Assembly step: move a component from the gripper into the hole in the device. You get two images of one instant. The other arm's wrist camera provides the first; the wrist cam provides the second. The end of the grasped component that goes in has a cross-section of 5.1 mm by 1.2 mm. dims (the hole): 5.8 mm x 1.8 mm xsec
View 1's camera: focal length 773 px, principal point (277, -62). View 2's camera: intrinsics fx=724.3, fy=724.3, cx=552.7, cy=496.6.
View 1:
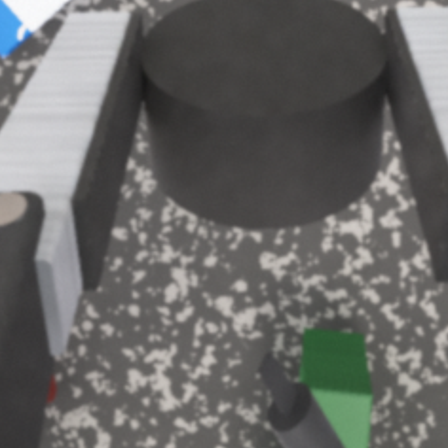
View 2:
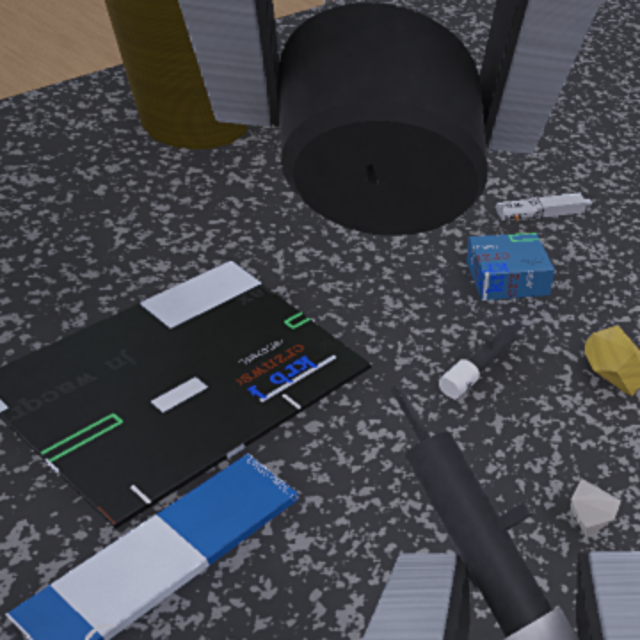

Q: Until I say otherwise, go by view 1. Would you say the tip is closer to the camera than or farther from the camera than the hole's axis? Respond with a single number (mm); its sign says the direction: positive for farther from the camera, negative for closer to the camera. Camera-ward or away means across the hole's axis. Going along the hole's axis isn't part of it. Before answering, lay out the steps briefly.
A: View 1: tip at (263, 363), hole at (245, 166)
View 2: tip at (396, 390), hole at (370, 174)
Let g be the gap along the axis, d the offset away from view 1's camera, and s the offset to the right in view 1
s ≈ 2.3 mm
In view 1 it looks 33.9 mm out along the axis: 0.78 g - 0.63 d + 0.01 s = 33.9
In view 2 it looks 32.9 mm out along the axis: 0.81 g + 0.59 d + 0.05 s = 32.9
Solving: g = 41.9 mm, d = -1.9 mm
Final answer: -1.9
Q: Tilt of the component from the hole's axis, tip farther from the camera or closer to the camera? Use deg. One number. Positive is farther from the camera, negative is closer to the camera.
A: 5
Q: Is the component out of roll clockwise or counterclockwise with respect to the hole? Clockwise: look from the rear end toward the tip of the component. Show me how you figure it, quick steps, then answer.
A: Across its tip, its midline runs from (257, 376) to (269, 351)
Matched to the hole, that would run from (260, 376) to (266, 351)
So it's rolled about 12° counterclockwise
Final answer: counterclockwise
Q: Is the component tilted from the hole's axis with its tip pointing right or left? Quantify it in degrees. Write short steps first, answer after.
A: Tip at (263, 363)
20 mm back along its center line: (309, 438)
If it were straight, that would be at (264, 439)
The difference has a component of 44.4 px right
At about 5.36 px/mm, that's 44.4 / 5.36 = 8.3 mm
Its rear end leans asin(8.3 / 20) = 25° that way, so its tip points left
Final answer: left, 25 deg
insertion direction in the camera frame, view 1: [-0.01, -0.92, -0.38]
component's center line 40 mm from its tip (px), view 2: (515, 598)
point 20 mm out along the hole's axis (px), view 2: (375, 275)
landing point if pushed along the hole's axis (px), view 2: (384, 169)
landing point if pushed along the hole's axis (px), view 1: (260, 173)
